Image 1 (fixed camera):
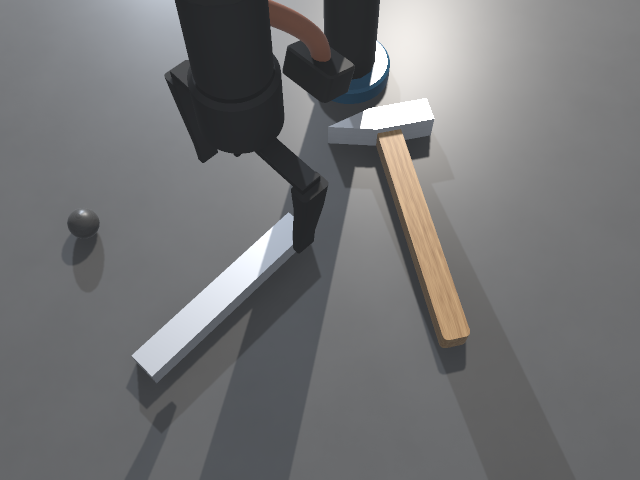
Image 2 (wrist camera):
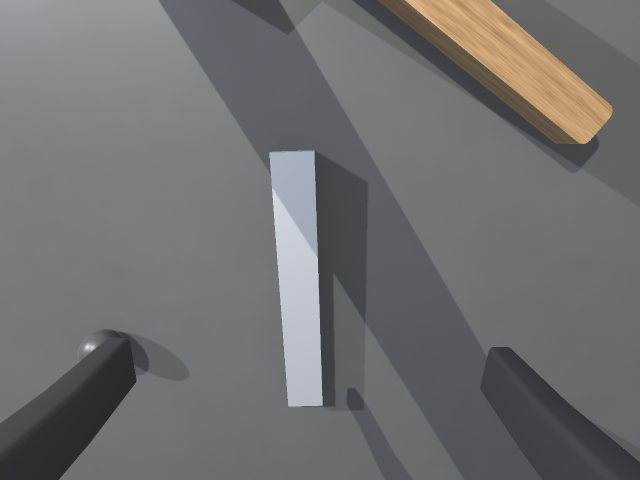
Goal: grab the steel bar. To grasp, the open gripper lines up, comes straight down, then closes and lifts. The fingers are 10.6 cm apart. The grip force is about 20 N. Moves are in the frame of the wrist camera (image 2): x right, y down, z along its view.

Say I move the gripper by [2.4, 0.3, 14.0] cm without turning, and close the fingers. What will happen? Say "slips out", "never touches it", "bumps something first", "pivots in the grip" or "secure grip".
secure grip

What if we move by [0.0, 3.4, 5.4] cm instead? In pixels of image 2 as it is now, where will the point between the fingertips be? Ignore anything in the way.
[313, 393]

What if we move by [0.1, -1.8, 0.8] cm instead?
[314, 300]

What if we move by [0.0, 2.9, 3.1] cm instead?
[312, 407]

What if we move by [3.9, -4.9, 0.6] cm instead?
[432, 205]

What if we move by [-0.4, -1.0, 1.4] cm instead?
[301, 319]

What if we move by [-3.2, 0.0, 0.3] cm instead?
[209, 361]

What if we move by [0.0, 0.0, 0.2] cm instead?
[310, 362]

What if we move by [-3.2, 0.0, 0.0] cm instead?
[203, 365]
